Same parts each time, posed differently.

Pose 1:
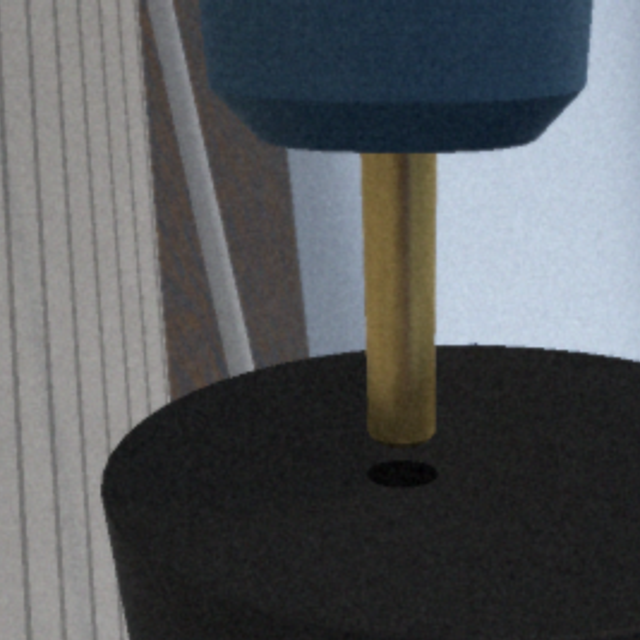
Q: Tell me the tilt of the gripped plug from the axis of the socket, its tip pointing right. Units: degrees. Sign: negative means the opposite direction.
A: 0.0
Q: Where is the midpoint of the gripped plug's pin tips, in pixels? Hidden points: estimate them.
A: (403, 391)

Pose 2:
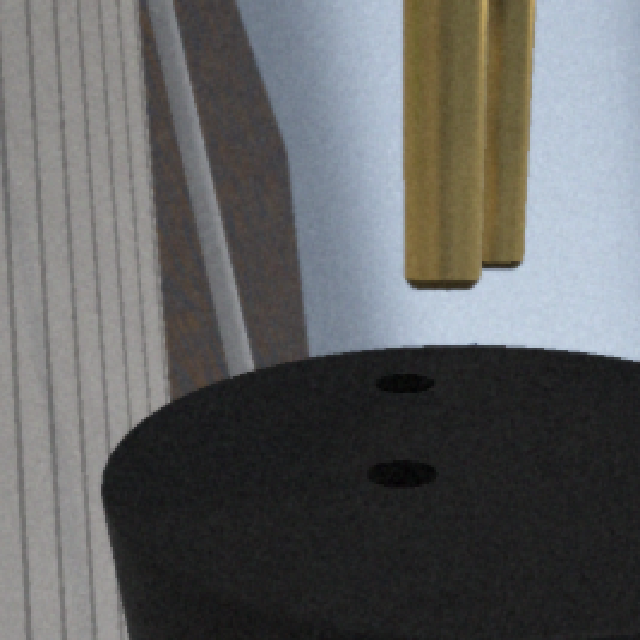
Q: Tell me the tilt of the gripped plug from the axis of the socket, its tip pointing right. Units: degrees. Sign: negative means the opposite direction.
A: 0.0
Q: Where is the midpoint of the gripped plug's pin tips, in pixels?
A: (470, 277)

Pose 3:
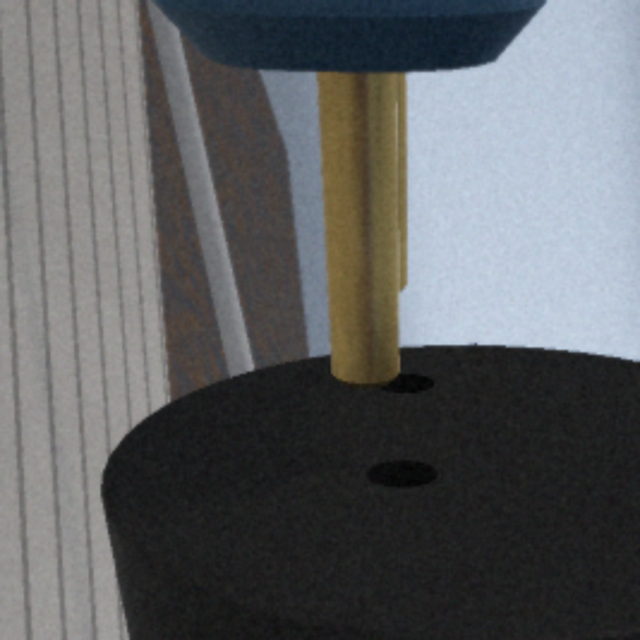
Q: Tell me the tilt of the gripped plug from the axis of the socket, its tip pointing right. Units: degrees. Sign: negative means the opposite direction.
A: -0.1
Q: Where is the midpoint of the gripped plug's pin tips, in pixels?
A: (373, 331)

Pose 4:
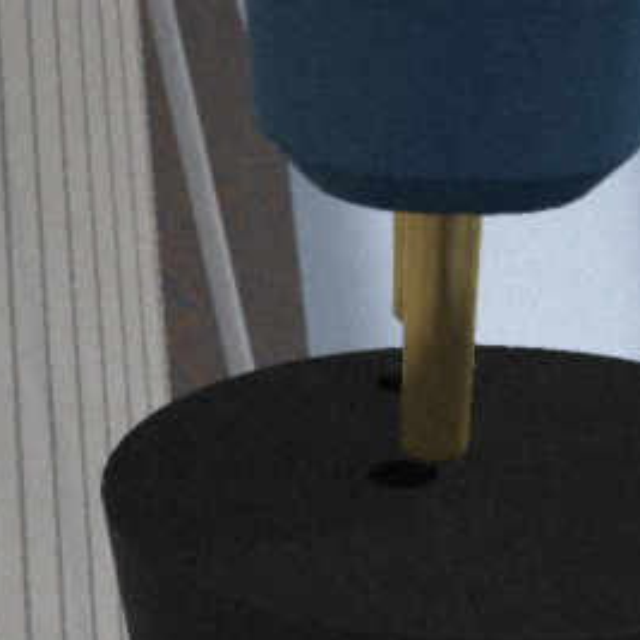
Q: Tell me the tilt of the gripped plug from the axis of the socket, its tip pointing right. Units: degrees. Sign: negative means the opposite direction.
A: -1.6
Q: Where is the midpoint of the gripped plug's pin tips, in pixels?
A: (426, 379)
